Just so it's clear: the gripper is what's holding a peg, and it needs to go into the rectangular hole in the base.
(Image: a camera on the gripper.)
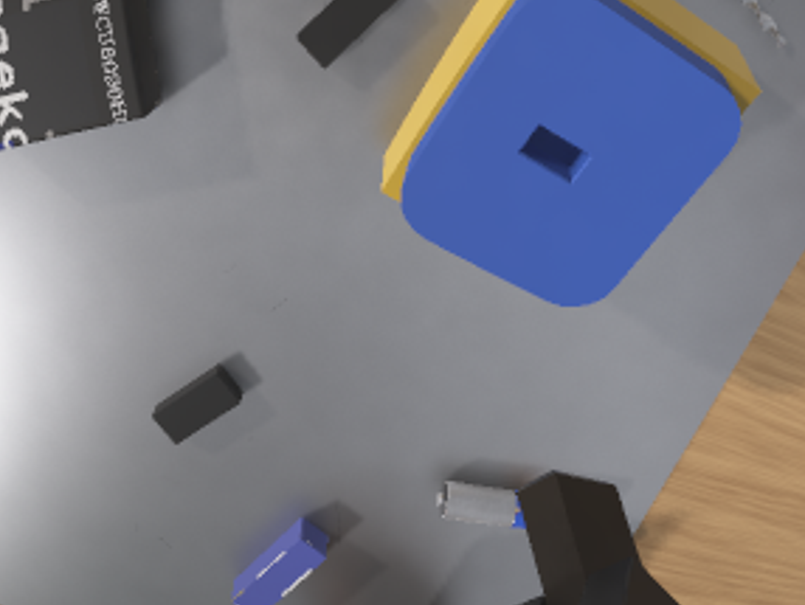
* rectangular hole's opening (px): [555, 154]
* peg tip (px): [566, 483]
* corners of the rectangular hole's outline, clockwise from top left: [539, 125], [590, 156], [571, 182], [520, 152]
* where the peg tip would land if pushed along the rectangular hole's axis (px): [549, 116]
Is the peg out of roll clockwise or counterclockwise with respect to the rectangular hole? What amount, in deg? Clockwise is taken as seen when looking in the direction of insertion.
clockwise, 16 deg
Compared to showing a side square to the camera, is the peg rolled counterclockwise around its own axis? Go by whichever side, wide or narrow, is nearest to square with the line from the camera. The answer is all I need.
yes
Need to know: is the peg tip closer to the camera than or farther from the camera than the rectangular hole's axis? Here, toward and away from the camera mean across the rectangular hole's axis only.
closer
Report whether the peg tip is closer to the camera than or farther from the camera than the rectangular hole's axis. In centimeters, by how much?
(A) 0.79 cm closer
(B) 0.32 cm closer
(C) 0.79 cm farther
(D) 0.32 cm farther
A
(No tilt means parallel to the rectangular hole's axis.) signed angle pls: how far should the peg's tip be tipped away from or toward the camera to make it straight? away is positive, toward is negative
+20°
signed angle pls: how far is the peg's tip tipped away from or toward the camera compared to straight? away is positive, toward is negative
-20°
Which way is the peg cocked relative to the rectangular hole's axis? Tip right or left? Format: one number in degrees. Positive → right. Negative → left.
-10
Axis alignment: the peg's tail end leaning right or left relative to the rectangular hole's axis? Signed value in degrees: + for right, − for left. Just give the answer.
10
